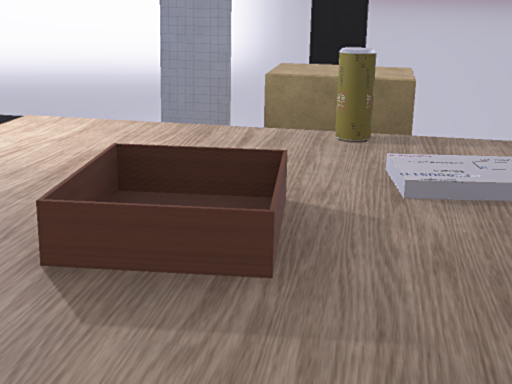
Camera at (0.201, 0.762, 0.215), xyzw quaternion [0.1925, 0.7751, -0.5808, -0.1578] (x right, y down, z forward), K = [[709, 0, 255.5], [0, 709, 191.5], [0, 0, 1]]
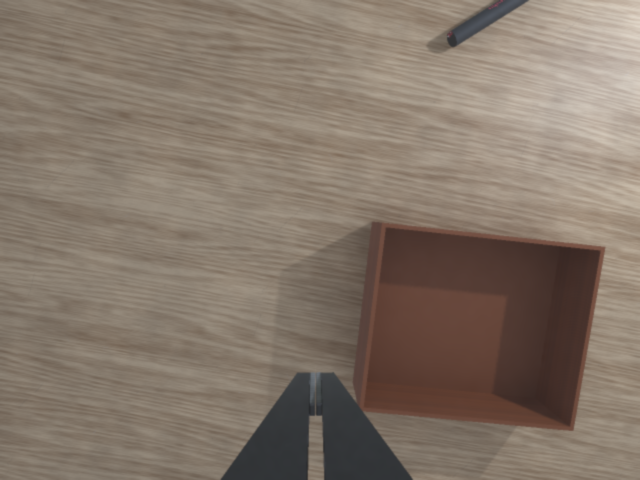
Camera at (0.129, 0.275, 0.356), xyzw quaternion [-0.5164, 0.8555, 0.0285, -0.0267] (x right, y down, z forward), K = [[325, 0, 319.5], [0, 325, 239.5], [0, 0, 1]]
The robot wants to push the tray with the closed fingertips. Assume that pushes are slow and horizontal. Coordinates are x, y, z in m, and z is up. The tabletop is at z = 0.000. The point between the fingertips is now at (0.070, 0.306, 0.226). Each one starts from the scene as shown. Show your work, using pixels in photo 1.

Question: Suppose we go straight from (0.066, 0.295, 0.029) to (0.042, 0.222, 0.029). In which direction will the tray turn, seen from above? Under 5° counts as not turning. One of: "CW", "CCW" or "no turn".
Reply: Center of mass: (180, 210)
Path: (101, 256) to (102, 222)
Looking along the push, its line passes 0.069 m left of the center of mass.
Pushing on the left turns it clockwise.
Answer: CW

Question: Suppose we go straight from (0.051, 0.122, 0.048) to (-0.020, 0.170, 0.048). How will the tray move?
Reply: Center of mass: (180, 210)
Path: (59, 172) to (150, 176)
The line of the push goes through the center of mass.
That leaves almost no lever to turn it.
Answer: It slides along with almost no turn.

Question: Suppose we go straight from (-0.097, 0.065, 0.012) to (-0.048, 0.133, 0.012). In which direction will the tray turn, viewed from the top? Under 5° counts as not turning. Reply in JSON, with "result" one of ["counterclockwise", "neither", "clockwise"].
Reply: Center of mass: (180, 210)
Path: (183, 179) to (165, 200)
Looking along the push, its line passes 0.025 m right of the center of mass.
Pushing on the right turns it counterclockwise.
Answer: {"result": "counterclockwise"}

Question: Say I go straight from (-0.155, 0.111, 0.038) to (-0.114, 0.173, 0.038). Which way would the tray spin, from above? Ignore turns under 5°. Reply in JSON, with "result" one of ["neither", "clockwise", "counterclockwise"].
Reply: Center of mass: (180, 210)
Path: (250, 159) to (243, 177)
Looking along the push, its line passes 0.053 m left of the center of mass.
Pushing on the left turns it clockwise.
Answer: {"result": "clockwise"}

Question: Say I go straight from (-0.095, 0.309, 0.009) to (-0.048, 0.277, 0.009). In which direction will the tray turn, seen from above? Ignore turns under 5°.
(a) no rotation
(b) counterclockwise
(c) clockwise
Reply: Center of mass: (180, 210)
Path: (301, 253) to (231, 249)
Looking along the push, its line passes 0.072 m left of the center of mass.
Pushing on the left turns it clockwise.
Answer: c

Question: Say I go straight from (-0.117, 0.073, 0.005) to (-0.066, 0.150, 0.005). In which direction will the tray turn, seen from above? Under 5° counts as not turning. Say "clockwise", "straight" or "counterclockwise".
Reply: Center of mass: (180, 210)
Path: (203, 184) to (189, 209)
The line of the push goes through the center of mass.
That leaves almost no lever to turn it.
Answer: straight

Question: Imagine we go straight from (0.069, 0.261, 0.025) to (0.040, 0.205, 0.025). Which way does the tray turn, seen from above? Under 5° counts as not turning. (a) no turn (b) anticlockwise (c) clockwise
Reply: Center of mass: (180, 210)
Path: (83, 246) to (99, 219)
Looking along the push, its line passes 0.064 m left of the center of mass.
Pushing on the left turns it clockwise.
Answer: c
